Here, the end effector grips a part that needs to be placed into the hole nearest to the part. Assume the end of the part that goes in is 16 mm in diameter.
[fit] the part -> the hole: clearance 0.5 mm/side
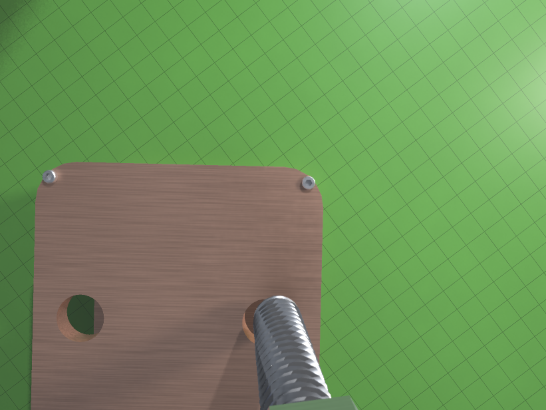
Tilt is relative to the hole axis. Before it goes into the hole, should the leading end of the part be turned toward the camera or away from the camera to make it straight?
away
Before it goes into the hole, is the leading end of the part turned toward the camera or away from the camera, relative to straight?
toward
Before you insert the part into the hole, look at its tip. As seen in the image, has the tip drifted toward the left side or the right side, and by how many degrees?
The left side, 11 degrees
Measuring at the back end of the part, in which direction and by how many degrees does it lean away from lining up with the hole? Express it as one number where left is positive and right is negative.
-11°
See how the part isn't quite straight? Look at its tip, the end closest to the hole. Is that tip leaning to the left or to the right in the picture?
Left
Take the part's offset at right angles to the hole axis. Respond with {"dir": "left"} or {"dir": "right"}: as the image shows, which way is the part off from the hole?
{"dir": "right"}
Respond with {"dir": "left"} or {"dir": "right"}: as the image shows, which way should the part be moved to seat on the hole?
{"dir": "left"}
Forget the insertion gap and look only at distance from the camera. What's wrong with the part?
Too close to the camera.
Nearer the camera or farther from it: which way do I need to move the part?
Farther from it.
